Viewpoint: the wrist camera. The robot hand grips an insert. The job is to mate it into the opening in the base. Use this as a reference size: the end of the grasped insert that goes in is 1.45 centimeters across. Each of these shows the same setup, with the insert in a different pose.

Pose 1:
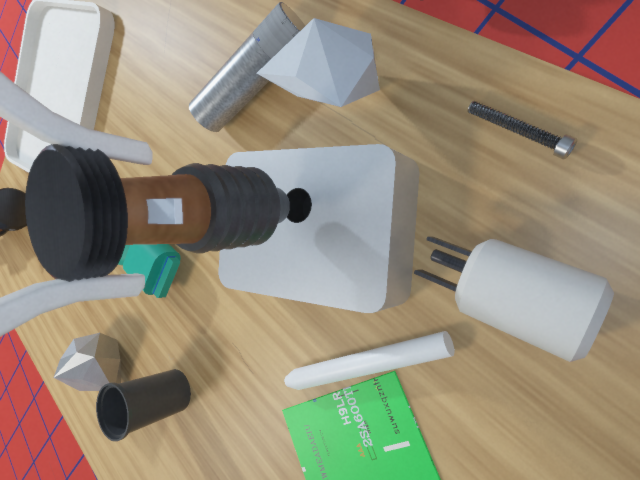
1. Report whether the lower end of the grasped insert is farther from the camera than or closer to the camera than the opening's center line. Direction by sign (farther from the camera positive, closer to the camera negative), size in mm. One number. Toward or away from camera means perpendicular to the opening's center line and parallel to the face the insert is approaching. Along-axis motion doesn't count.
2.5
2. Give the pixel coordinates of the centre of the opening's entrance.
(297, 205)
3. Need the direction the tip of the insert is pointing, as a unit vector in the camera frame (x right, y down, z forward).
[0.58, -0.09, 0.81]

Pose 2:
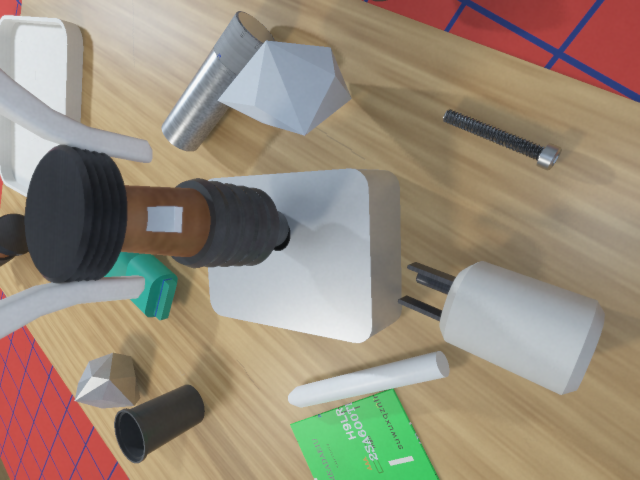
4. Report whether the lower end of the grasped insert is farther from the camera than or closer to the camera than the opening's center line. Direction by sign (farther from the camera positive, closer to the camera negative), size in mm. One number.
-0.7
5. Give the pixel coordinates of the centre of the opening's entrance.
(276, 233)
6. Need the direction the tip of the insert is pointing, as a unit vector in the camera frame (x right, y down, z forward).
[0.57, 0.02, 0.82]

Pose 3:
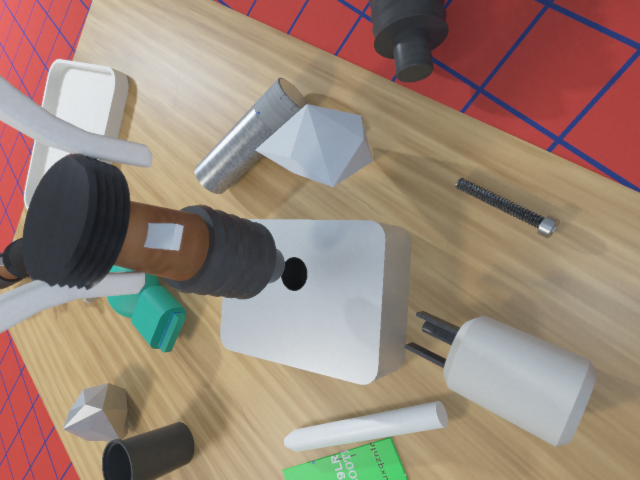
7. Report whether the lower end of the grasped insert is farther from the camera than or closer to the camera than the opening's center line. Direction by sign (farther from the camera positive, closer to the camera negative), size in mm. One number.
-1.6
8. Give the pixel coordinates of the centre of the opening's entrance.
(293, 273)
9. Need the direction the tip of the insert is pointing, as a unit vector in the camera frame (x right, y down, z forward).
[0.55, 0.19, 0.81]
